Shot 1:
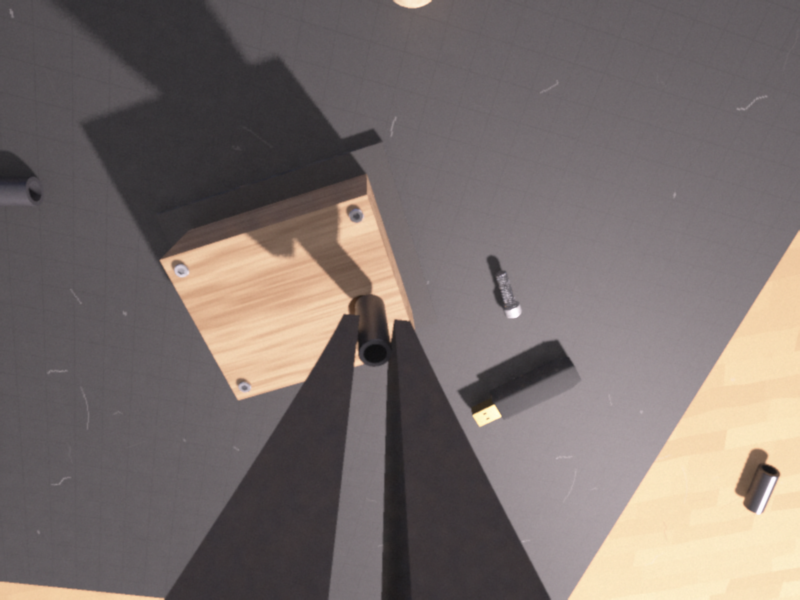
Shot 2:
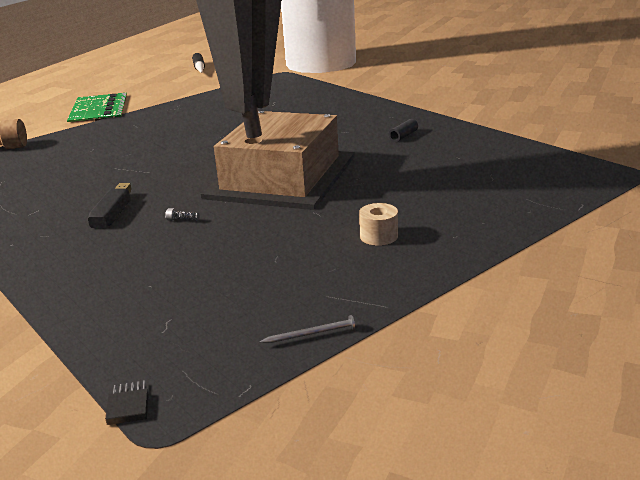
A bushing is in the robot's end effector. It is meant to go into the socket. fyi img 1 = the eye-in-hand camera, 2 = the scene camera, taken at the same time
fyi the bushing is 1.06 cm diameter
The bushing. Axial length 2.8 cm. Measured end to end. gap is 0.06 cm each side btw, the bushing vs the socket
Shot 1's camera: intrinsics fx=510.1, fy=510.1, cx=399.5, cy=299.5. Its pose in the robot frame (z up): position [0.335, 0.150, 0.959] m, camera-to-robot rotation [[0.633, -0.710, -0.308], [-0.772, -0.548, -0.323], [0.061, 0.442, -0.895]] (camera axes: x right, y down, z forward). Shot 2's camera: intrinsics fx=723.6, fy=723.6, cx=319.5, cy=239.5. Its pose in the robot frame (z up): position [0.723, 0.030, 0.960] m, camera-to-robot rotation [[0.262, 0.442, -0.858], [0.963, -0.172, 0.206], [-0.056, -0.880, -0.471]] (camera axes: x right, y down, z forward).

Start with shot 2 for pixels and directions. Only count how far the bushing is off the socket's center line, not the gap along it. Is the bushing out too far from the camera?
No

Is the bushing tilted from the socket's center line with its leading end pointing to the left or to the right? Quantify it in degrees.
5° right

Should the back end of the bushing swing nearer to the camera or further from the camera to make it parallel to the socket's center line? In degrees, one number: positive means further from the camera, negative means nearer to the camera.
-1
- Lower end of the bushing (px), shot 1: [370, 307]
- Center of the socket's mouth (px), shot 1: [363, 309]
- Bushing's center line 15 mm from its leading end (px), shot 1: [372, 330]
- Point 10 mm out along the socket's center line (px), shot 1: [363, 322]
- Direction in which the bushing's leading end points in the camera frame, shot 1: [-0.11, -0.50, 0.86]
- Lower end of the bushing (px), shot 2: [254, 135]
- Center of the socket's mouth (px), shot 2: [253, 140]
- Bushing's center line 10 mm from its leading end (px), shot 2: [251, 120]
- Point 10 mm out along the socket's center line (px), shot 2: [251, 126]
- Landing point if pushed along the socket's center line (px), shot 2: [255, 142]
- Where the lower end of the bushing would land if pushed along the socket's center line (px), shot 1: [370, 300]
